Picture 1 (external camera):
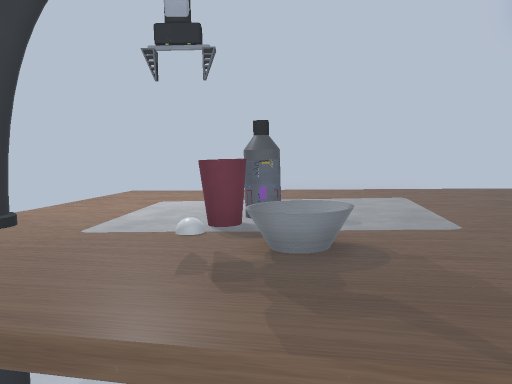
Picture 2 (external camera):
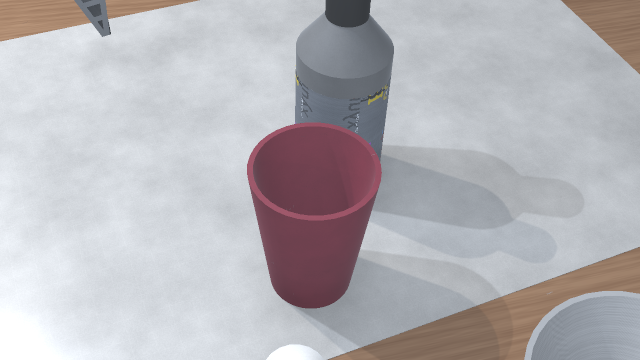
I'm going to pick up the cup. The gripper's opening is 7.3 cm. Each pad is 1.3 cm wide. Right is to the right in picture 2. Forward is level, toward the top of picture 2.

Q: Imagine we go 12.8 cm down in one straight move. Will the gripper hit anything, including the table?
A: No.
